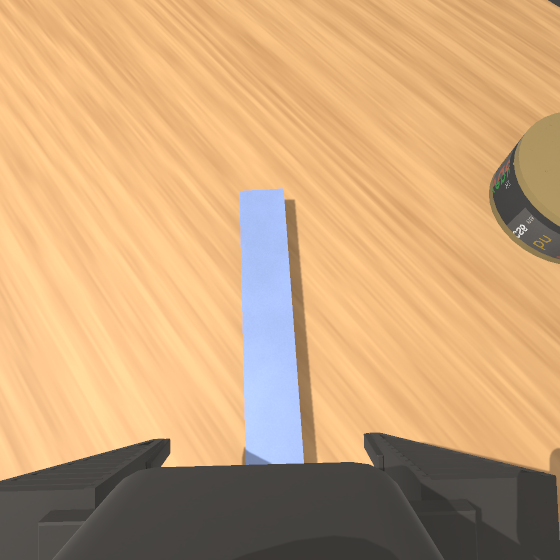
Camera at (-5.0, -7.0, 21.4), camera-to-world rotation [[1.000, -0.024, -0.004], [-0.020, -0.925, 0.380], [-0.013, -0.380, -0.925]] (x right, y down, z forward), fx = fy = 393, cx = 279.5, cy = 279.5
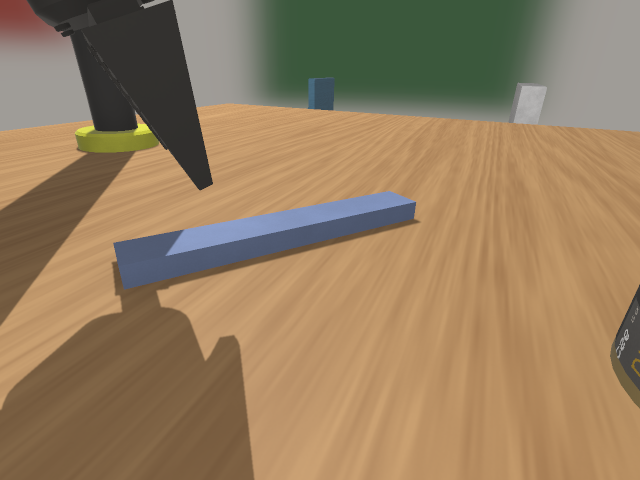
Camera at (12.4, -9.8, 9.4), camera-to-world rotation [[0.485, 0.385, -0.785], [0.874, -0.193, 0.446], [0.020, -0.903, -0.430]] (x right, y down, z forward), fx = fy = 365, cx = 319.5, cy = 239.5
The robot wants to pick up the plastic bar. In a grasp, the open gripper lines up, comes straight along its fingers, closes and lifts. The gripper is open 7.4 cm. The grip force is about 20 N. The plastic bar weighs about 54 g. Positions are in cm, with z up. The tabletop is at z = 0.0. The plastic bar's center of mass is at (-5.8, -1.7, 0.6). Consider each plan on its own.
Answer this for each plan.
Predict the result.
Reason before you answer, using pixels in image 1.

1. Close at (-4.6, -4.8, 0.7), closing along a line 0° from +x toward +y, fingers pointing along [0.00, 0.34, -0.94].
Open fingertips: (219, 395) and (365, 391)
Their height above the table: 0.7 cm
Way in: clear.
The fingers overlap it by 0.6 cm from their tips.
Width at the pads: 2.8 cm
Once gripped, the pads press on it about 5° from head-on.
Weight: about 54 g
Center of mass: (268, 335)
The pads can hold that.
Answer: It's held firmly, and lifts cleanly.

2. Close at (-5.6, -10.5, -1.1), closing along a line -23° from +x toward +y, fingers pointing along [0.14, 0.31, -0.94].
Open fingertips: (208, 485) and (345, 551)
Their height above the table: -1.1 cm
Way in: a finger hits the table at (188, 498).
Answer: A finger hits the table on the way in.

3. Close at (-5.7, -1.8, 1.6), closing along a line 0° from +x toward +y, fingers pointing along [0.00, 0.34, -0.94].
Open fingertips: (199, 334) and (342, 330)
Their height above the table: 1.6 cm
Way in: clear.
Between the pads: nothing. They close 0.2 cm short of it.
Answer: The fingers miss it, and close on air.

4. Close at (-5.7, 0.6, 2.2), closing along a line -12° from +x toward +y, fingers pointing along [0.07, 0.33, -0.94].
Open fingertips: (200, 272) and (338, 296)
Their height above the table: 2.2 cm
Way in: clear.
Between the pads: nothing. They close 1.0 cm short of it.
Answer: The fingers miss it, and close on air.

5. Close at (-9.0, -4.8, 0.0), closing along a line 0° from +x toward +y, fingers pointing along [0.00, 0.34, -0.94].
Open fingertips: (137, 399) and (278, 395)
Their height above the table: 0.0 cm
Way in: a finger hits the plastic bar at (288, 407).
Answer: A finger hits the plastic bar on the way in.

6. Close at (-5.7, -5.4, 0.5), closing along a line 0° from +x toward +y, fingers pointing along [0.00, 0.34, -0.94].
Open fingertips: (197, 409) and (343, 405)
Their height above the table: 0.5 cm
Way in: clear.
The fingers overlap it by 0.9 cm from their tips.
Width at the pads: 2.6 cm
Once gripped, the pads press on it head-on.
Weight: about 54 g
Center of mass: (268, 335)
The pads can hold that.
Answer: It's held firmly, and lifts cleanly.

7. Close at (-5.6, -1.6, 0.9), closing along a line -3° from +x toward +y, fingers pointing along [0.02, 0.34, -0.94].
Open fingertips: (202, 330) and (340, 334)
Their height above the table: 0.9 cm
Way in: clear.
The fingers overlap it by 0.5 cm from their tips.
Width at the pads: 2.7 cm
Once gripped, the pads press on it about 5° from head-on.
Weight: about 54 g
Center of mass: (268, 335)
The pads can hold that.
Answer: It's held firmly, and lifts cleanly.

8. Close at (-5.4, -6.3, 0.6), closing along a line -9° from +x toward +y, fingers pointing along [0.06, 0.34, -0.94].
Open fingertips: (204, 414) and (351, 436)
Their height above the table: 0.6 cm
Way in: clear.
The fingers overlap it by 0.8 cm from their tips.
Width at the pads: 2.8 cm
Once gripped, the pads press on it about 10° from head-on.
Weight: about 54 g
Center of mass: (268, 335)
The pads can hold that.
Answer: It's held firmly, and lifts cleanly.
